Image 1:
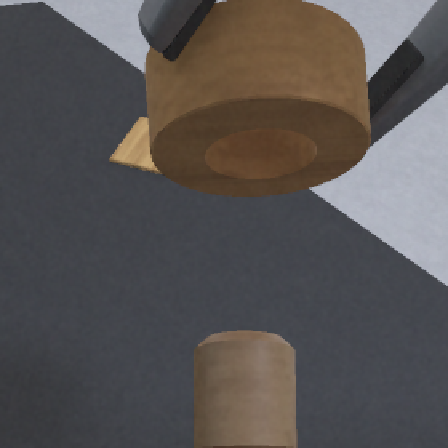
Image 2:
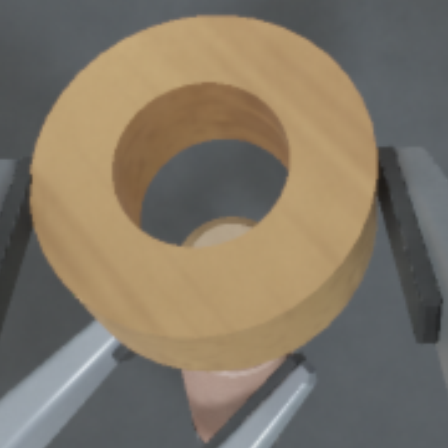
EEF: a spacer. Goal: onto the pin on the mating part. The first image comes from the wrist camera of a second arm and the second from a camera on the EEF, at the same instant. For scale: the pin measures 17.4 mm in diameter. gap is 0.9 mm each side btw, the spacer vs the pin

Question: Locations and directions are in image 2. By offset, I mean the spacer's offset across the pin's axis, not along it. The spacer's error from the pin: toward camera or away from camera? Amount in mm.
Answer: Toward camera, 4.8 mm.
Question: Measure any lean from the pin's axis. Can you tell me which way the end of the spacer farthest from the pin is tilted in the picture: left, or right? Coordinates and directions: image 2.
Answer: Left
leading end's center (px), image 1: (261,156)
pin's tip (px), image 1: (244,340)
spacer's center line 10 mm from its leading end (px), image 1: (257,97)
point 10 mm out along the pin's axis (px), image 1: (244,284)
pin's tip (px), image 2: (232,265)
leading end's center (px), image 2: (219,211)
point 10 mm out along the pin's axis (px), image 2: (230,240)
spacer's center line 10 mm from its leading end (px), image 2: (206,176)
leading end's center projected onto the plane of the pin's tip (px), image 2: (225,297)
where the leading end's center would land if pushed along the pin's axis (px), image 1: (262,334)
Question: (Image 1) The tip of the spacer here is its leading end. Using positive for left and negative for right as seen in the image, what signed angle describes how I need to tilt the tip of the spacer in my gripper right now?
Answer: 3.4°
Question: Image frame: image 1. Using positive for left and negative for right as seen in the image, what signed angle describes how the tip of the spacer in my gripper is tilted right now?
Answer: -3.4°
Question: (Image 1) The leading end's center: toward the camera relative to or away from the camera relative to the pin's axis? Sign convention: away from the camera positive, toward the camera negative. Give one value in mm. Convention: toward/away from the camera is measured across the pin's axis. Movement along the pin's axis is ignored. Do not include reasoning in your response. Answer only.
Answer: -3.9
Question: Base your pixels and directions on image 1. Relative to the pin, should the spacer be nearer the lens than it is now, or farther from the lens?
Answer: Farther
